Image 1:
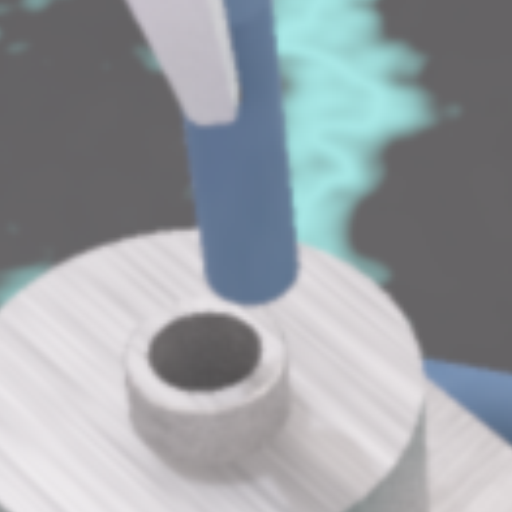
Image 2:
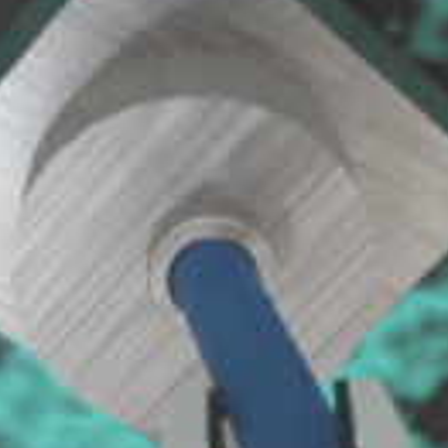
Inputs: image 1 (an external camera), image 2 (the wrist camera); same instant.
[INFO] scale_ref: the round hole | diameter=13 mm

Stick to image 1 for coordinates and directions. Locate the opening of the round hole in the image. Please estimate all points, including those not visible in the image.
[205, 351]
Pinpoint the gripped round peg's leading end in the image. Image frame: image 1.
[252, 268]
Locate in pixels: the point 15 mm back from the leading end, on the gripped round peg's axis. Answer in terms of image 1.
[241, 181]
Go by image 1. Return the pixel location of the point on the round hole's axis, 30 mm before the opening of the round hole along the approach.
[185, 152]
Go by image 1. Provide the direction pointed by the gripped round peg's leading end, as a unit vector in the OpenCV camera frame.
[0.02, 0.64, 0.77]
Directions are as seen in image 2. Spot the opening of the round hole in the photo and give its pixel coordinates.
[212, 280]
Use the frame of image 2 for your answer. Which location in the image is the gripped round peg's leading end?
[212, 277]
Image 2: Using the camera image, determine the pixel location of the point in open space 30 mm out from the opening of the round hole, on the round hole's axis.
[221, 379]
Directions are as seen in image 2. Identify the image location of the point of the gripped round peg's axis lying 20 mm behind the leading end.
[243, 341]
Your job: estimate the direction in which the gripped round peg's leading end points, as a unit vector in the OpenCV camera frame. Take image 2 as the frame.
[-0.18, -0.41, 0.89]
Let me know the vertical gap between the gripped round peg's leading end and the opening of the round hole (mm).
13.0
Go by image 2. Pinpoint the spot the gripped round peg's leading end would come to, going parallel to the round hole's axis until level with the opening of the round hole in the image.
[208, 239]
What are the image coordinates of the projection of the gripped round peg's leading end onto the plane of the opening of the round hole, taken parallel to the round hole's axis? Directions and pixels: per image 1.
[259, 352]
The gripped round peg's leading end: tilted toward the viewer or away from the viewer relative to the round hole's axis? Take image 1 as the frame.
away
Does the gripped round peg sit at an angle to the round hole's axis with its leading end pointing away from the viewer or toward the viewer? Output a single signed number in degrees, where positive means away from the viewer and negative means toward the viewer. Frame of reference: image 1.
8
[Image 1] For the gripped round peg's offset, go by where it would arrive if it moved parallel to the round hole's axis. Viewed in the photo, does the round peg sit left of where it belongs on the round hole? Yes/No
No
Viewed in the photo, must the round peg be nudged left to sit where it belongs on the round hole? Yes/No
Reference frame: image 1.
Yes
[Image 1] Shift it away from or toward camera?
Away
